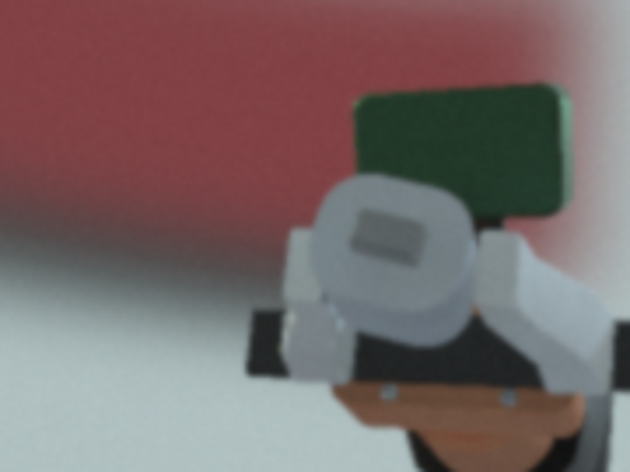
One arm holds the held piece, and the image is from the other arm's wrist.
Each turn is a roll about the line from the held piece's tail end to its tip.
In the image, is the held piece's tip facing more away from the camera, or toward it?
Toward
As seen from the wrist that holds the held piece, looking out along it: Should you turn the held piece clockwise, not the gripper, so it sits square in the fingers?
Yes
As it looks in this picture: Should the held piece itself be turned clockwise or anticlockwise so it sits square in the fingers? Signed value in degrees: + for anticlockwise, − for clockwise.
12
